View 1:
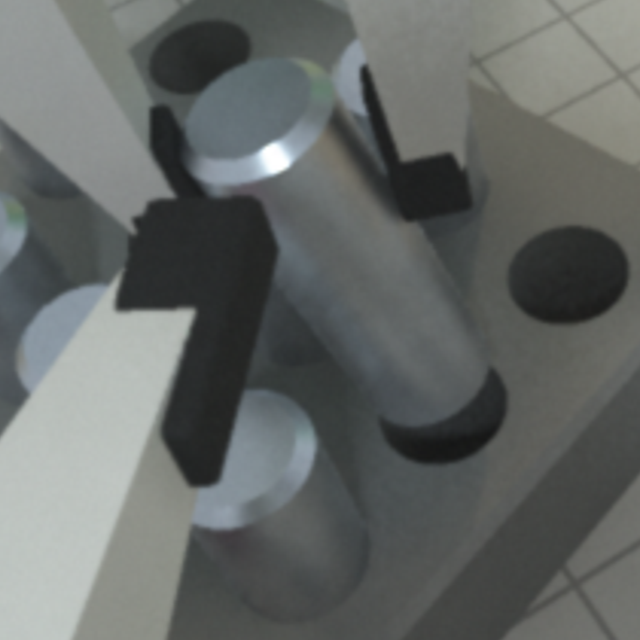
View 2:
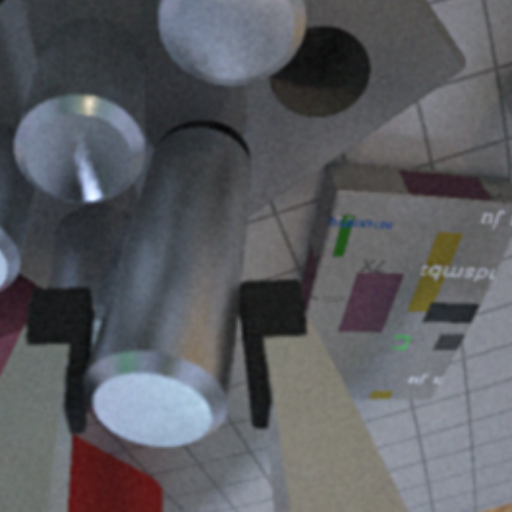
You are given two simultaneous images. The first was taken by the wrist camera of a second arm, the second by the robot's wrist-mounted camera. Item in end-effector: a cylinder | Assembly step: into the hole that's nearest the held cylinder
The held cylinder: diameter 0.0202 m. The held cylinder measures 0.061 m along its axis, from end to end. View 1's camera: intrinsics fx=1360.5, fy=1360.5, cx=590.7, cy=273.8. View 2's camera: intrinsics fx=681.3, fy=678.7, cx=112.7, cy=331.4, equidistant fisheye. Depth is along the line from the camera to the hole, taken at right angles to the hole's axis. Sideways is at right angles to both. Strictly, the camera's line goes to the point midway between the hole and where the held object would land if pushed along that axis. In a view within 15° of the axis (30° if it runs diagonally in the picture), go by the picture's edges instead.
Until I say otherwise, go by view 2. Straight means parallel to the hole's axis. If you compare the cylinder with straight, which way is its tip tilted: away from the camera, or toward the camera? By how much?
Away from the camera, 3 degrees

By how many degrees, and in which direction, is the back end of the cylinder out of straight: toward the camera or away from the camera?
3°, toward the camera

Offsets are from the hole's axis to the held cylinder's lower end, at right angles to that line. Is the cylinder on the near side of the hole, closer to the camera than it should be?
Yes

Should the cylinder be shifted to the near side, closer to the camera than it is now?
No

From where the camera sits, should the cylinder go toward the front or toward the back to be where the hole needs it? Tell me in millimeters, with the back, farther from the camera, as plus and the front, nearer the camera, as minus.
+2.6 mm

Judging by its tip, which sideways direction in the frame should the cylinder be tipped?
Left

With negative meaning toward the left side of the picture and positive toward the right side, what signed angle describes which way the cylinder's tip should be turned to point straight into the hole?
-9°

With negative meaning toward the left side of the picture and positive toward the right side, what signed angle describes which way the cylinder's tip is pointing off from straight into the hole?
+9°
